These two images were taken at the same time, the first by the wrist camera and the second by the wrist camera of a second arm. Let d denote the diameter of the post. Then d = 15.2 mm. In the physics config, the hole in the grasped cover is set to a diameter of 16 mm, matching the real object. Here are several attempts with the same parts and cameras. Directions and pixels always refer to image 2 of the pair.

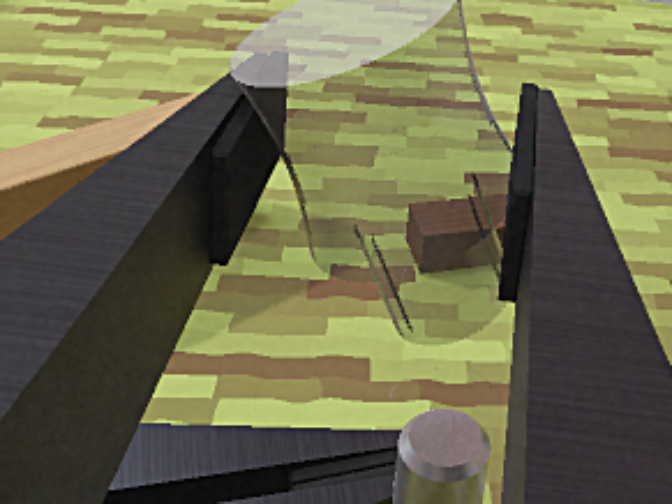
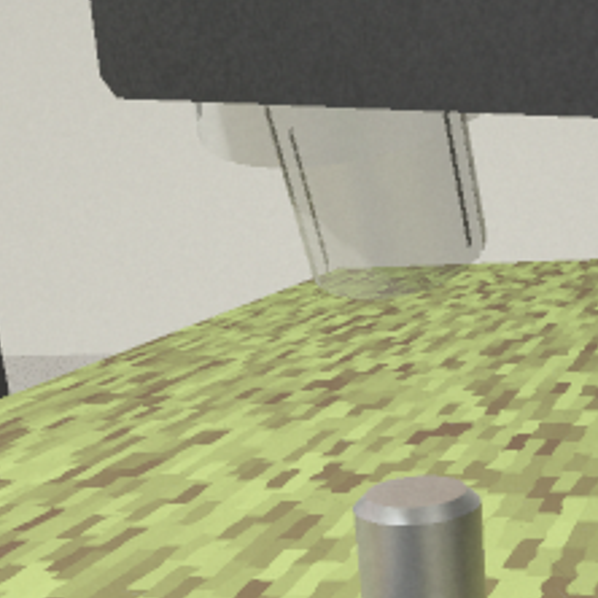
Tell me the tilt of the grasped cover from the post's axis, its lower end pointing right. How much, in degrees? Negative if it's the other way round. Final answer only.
+8
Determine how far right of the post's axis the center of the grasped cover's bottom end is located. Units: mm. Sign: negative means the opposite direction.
0
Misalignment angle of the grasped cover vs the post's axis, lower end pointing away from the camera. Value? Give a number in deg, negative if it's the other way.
+22
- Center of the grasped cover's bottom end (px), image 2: (398, 252)
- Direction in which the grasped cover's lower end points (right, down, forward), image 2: [0.19, 0.73, 0.66]

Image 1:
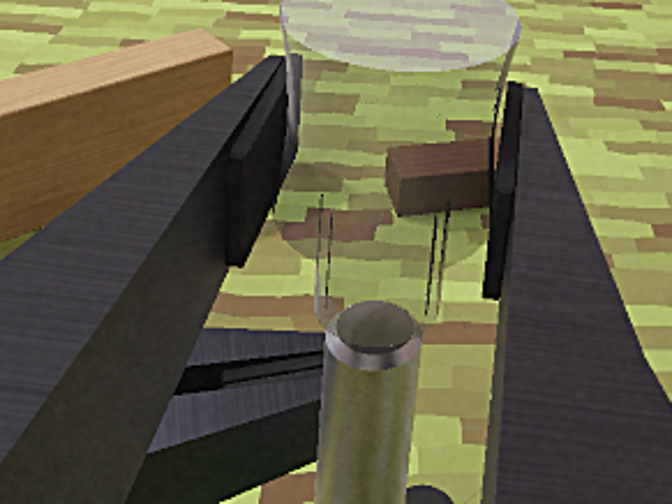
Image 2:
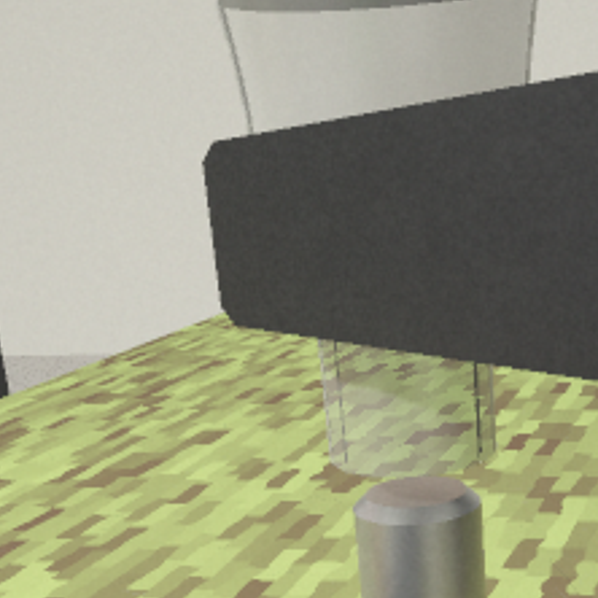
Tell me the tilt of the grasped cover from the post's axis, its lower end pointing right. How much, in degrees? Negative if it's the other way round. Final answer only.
0
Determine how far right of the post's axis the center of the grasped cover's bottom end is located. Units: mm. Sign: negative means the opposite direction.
0
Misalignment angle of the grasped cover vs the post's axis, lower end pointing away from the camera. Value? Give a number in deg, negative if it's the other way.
0
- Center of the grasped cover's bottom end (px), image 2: (413, 454)
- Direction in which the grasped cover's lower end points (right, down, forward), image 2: [0.07, 0.94, 0.33]

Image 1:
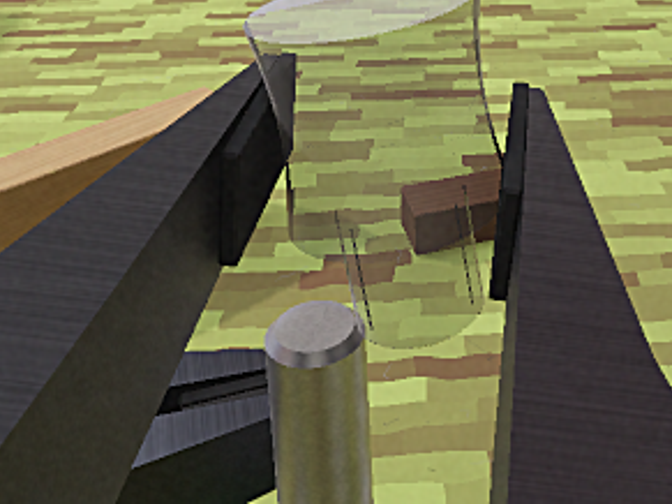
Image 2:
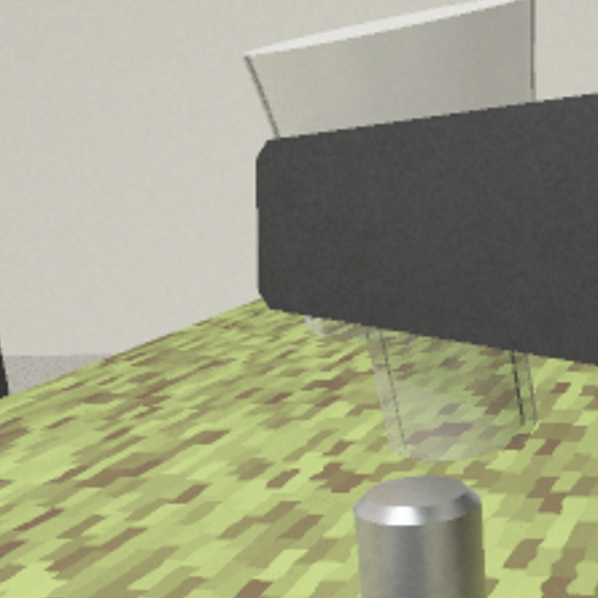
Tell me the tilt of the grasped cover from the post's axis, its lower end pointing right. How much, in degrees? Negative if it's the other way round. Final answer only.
+7
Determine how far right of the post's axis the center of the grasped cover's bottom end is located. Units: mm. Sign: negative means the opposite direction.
+6
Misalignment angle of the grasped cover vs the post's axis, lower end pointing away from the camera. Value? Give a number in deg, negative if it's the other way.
+6
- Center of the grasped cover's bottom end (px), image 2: (463, 430)
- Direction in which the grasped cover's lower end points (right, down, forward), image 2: [0.19, 0.88, 0.43]

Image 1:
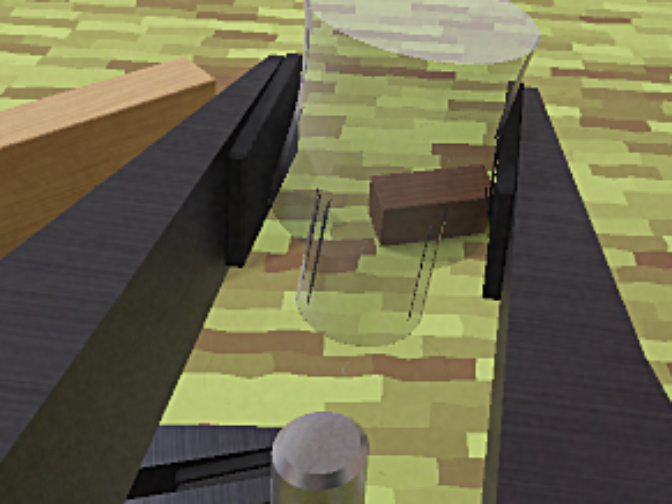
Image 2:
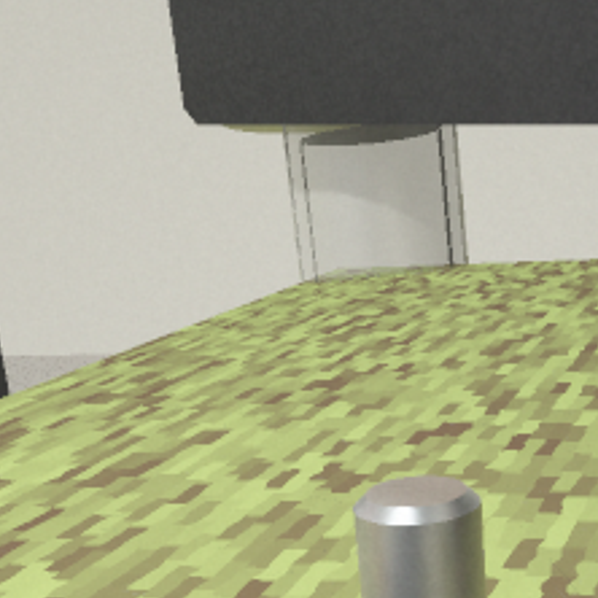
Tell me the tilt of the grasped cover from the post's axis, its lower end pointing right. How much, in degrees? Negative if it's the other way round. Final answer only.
+1
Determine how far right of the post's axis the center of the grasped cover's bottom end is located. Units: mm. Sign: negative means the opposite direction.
-2
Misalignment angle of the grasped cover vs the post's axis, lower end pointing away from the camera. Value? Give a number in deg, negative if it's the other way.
-8
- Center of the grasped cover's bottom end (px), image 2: (384, 275)
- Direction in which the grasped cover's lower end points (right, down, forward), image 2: [0.10, 0.97, 0.20]

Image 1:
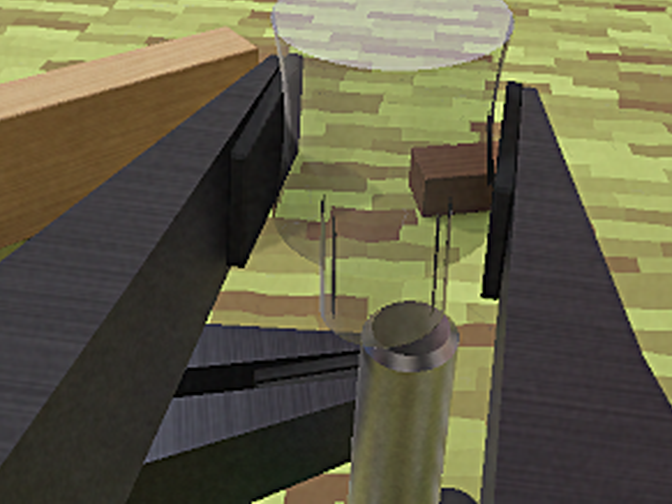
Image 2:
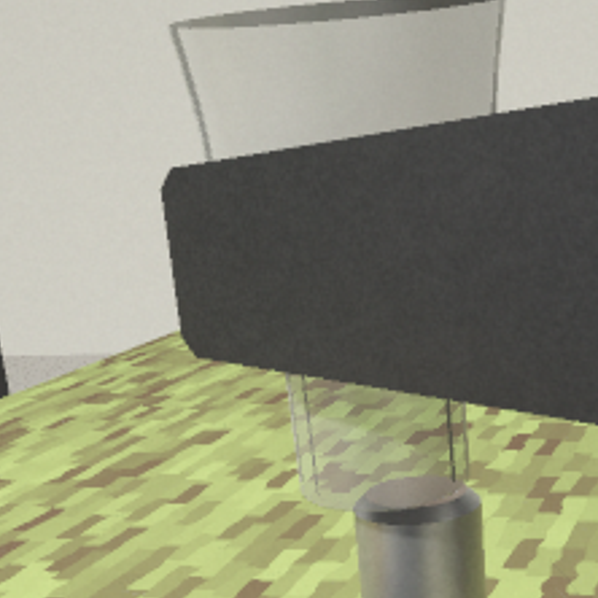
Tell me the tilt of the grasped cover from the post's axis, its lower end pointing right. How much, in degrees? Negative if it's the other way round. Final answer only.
+1
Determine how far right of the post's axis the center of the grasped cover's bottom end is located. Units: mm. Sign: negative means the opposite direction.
-3
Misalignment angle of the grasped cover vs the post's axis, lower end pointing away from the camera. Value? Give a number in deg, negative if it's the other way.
+2
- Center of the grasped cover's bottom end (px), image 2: (385, 482)
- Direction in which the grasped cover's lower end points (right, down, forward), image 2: [0.09, 0.93, 0.37]
